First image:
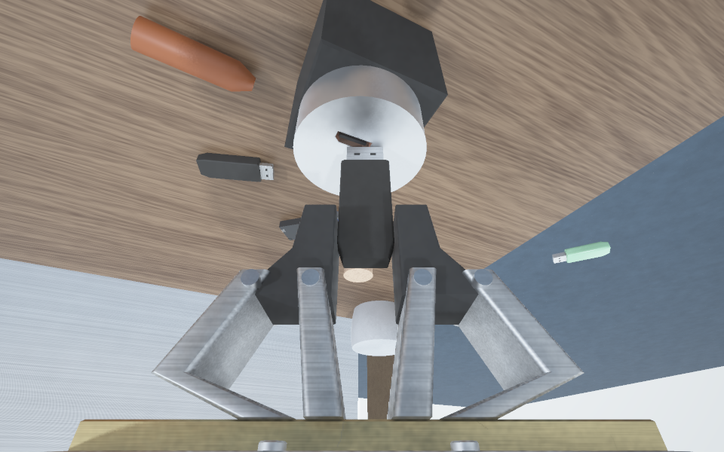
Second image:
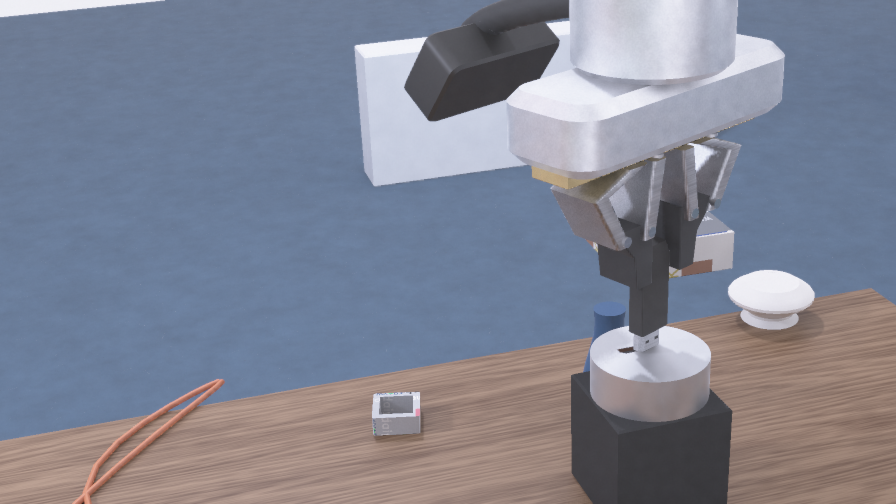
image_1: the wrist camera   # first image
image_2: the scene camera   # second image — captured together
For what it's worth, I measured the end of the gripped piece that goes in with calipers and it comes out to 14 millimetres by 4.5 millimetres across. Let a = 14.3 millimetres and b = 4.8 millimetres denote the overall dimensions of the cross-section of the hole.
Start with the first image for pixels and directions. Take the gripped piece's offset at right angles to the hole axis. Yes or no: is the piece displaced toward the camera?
No
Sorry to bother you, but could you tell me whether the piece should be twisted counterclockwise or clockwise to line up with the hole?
Clockwise
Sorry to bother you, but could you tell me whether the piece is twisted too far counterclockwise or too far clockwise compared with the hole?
Counterclockwise
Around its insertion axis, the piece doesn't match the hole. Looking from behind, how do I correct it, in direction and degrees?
Clockwise by 24°
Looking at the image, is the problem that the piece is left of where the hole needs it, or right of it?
It's right of it.
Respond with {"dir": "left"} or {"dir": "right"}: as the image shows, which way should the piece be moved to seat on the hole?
{"dir": "left"}
